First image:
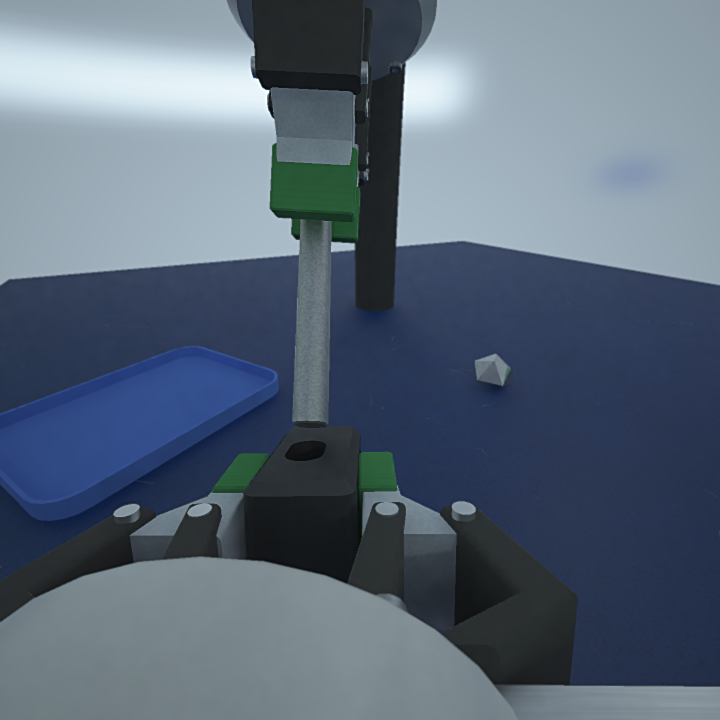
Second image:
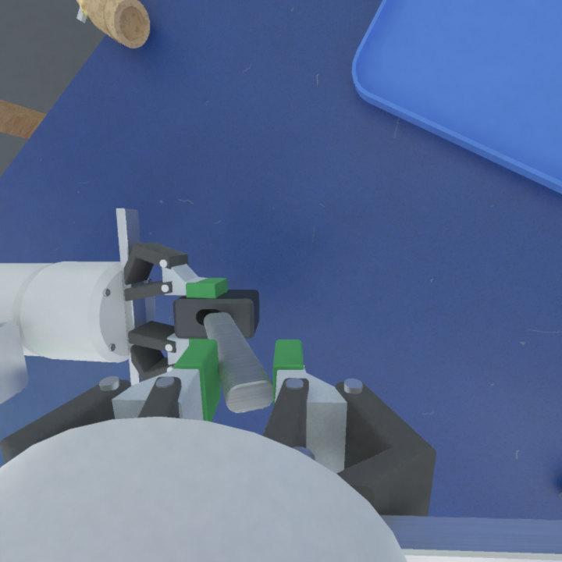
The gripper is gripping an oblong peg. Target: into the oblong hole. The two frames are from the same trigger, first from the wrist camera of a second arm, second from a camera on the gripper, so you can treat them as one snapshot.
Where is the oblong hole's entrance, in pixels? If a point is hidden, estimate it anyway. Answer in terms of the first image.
(306, 450)
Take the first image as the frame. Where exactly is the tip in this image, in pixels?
(310, 425)
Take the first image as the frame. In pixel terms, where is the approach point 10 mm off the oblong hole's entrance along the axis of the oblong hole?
(305, 413)
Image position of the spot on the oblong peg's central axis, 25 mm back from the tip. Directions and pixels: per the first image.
(313, 342)
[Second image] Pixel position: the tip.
(217, 320)
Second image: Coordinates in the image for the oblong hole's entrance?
(209, 317)
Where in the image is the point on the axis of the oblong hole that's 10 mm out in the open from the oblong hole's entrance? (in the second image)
(204, 322)
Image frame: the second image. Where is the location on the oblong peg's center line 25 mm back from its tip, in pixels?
(223, 333)
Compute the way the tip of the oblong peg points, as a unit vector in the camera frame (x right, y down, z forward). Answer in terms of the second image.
[-0.31, -0.14, 0.94]
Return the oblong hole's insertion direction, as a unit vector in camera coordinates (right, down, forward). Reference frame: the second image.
[0.04, -0.14, 0.99]
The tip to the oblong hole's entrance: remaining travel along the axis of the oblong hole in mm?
5.1 mm
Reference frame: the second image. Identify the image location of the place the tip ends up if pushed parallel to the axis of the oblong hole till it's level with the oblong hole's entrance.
(219, 318)
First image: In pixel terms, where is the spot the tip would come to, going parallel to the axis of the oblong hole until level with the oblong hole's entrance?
(311, 442)
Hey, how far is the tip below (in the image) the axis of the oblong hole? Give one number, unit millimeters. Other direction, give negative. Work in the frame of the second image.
0.4
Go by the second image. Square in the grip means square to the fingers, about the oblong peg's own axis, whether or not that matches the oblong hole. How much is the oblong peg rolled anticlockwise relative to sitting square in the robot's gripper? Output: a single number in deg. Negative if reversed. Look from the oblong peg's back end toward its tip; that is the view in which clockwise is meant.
0
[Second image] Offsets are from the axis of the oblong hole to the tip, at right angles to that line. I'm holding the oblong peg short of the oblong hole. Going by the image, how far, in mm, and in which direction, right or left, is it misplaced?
6.1 mm, right
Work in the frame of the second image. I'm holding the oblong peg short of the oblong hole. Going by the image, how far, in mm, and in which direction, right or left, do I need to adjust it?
6.1 mm, left
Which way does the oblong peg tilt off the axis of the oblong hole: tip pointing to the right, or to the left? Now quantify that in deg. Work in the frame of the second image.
21° left
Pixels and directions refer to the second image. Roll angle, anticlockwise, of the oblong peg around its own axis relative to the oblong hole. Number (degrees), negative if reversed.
0
